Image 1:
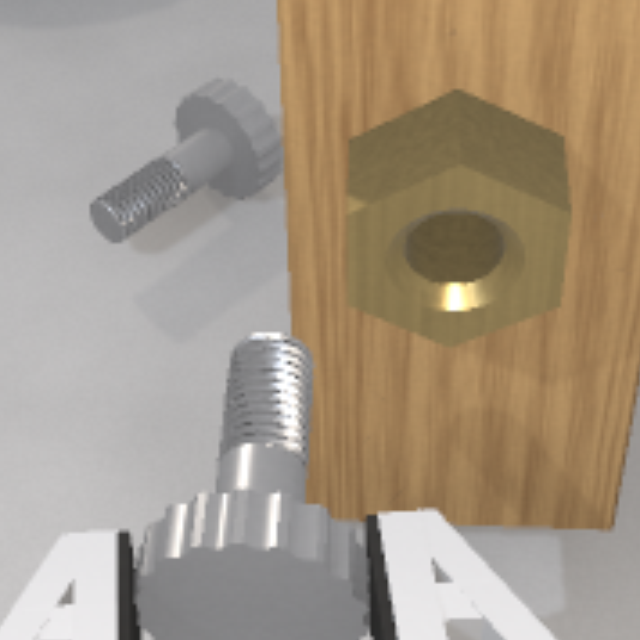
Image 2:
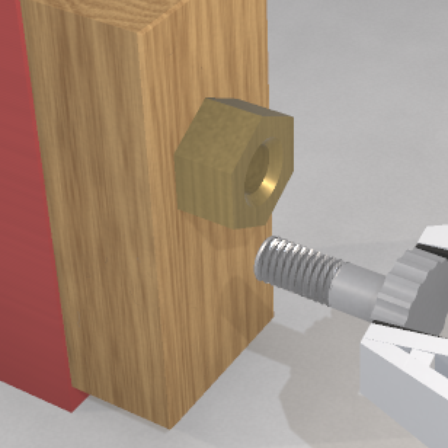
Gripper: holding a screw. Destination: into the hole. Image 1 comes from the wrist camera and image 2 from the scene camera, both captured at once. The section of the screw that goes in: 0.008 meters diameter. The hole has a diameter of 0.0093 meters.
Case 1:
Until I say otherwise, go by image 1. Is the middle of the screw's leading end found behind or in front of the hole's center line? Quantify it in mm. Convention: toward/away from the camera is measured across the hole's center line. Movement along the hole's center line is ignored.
Behind, 3 mm
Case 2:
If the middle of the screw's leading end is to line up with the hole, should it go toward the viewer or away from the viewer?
Toward
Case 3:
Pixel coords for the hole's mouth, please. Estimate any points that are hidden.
(454, 261)
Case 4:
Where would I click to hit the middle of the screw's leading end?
(272, 359)
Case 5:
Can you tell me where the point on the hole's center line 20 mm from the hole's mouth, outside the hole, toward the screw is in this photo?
(458, 415)
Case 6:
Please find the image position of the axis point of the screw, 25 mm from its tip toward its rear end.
(253, 572)
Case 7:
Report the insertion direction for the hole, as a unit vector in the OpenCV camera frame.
[0.17, -0.71, 0.68]
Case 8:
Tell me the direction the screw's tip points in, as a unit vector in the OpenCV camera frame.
[0.17, -0.71, 0.68]
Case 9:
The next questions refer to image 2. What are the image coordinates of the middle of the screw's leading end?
(265, 257)
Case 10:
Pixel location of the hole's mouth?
(264, 172)
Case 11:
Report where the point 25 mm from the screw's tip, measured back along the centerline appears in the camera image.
(401, 307)
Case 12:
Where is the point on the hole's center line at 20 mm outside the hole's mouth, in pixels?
(365, 207)
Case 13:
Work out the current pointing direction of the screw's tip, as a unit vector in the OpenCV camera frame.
[-0.87, -0.29, 0.41]
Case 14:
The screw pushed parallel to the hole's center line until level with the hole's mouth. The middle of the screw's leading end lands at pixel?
(211, 237)
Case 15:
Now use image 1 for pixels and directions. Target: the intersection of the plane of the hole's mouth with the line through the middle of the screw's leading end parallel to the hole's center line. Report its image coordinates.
(278, 284)
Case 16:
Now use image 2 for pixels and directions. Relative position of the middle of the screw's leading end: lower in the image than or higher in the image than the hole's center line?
Lower
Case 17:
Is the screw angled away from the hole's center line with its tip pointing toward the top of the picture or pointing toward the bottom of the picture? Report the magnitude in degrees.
0.0°
